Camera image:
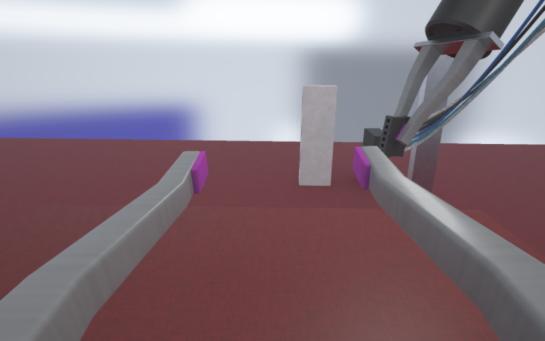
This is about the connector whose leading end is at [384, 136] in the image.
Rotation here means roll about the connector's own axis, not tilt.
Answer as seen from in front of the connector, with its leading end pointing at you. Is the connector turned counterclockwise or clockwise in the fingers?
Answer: Clockwise

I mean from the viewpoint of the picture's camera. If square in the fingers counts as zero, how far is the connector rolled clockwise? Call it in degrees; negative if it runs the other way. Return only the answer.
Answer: 5

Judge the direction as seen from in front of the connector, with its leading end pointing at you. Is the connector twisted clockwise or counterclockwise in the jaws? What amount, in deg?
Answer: Clockwise, 5°
